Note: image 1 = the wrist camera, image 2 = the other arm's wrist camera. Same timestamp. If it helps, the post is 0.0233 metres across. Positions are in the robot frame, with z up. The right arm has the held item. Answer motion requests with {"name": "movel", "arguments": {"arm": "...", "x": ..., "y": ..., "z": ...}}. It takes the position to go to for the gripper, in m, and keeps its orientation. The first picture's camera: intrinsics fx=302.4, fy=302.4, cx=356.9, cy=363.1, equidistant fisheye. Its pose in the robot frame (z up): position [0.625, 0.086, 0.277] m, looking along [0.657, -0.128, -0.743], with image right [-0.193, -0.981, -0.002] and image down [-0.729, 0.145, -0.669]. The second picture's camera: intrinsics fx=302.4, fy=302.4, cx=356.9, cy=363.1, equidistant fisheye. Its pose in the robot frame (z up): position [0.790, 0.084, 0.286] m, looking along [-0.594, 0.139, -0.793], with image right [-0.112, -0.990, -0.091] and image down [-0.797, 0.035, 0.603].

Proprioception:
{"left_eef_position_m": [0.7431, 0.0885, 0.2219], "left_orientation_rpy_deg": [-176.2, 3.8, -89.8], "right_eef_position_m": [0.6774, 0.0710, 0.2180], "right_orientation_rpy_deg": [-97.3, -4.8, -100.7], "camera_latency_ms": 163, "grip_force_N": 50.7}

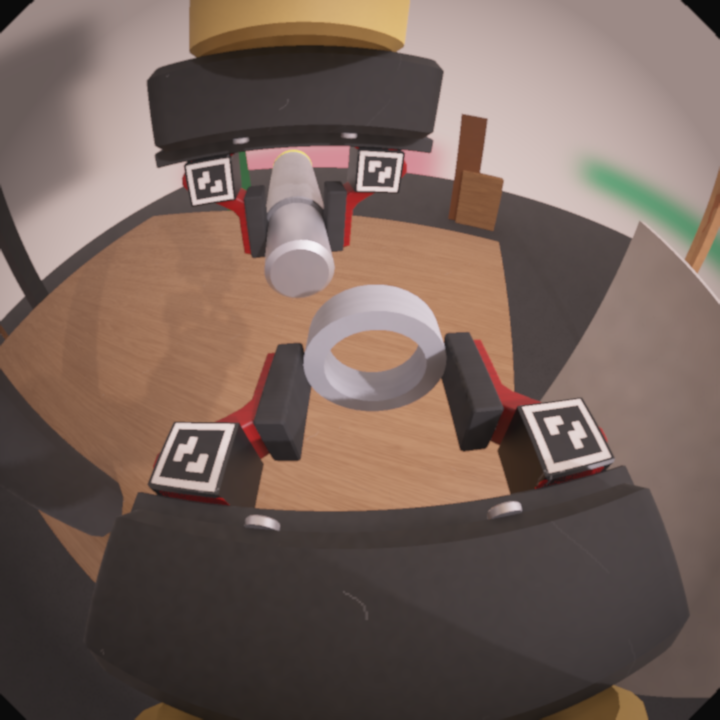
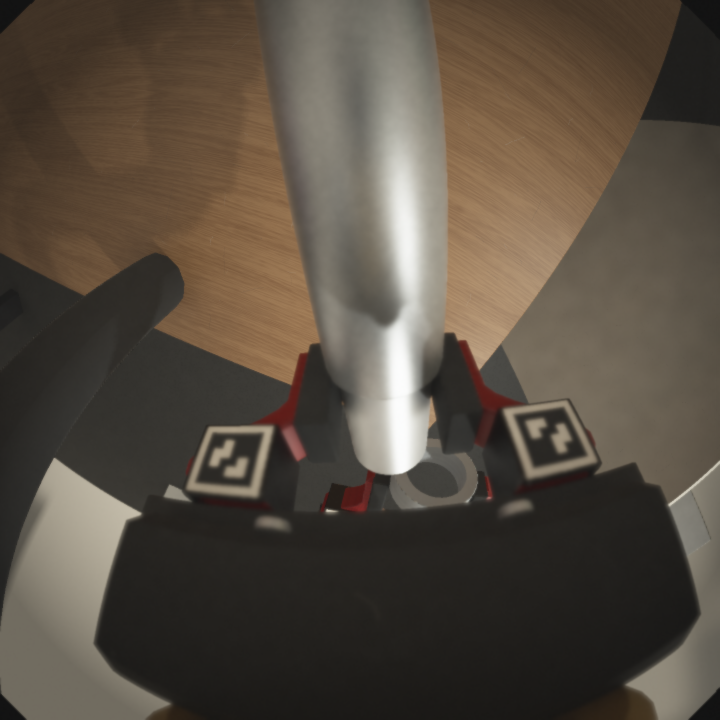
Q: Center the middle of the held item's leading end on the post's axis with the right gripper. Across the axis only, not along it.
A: {"name": "movel", "arguments": {"arm": "right", "x": 0.6770, "y": 0.0892, "z": 0.2235}}
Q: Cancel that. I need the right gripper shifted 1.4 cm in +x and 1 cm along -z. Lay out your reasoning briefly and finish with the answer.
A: Now at [0.6774, 0.0710, 0.2180]
Move by [0.0140, 0.0000, -0.0100]
x: 0.6774 + 0.0140 = 0.6914
y: 0.0710 + 0.0000 = 0.0710
z: 0.2180 - 0.0100 = 0.2080
=> {"name": "movel", "arguments": {"arm": "right", "x": 0.6914, "y": 0.0710, "z": 0.2080}}
